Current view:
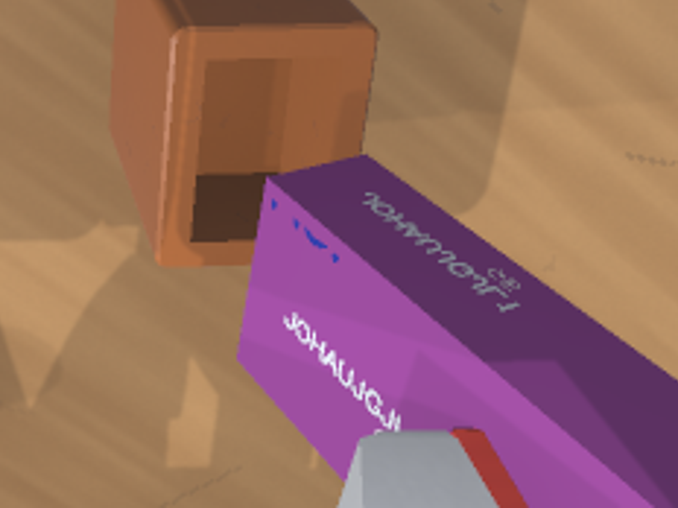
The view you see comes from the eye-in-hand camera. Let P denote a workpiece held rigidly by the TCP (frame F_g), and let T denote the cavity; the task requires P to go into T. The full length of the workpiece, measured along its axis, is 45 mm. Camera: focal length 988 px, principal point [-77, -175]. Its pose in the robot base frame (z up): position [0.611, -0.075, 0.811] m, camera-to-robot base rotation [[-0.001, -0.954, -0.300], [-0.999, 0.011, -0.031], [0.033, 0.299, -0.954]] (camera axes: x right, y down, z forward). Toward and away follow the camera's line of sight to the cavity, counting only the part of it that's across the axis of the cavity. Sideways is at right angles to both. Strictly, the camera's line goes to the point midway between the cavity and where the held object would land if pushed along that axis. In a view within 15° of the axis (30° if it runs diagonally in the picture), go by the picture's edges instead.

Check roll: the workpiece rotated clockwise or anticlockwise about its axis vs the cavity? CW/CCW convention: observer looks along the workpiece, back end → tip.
Clockwise
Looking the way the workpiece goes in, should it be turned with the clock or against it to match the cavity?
Against it
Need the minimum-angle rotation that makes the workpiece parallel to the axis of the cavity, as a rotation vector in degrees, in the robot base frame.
[-20, -1, 0]
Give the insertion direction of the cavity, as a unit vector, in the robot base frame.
[0.00, 0.00, -1.00]
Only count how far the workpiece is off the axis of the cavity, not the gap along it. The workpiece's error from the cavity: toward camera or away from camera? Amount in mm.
Away from camera, 4.0 mm.
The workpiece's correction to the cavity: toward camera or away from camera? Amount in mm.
Toward camera, 4.0 mm.
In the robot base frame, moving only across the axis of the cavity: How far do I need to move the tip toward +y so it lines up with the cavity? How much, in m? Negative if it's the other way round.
0.0002
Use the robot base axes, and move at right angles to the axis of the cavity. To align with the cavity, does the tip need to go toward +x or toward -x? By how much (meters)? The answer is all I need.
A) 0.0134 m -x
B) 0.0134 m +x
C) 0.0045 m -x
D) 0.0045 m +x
D
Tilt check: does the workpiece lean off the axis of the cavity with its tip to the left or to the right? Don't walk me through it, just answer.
Left
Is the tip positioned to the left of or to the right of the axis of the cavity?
Left
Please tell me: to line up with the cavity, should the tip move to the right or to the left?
Right
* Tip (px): [296, 252]
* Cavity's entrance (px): [264, 152]
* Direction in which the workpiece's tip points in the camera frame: [-0.37, -0.26, 0.89]
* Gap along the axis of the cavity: 0.0091 m
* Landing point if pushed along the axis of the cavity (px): [261, 189]
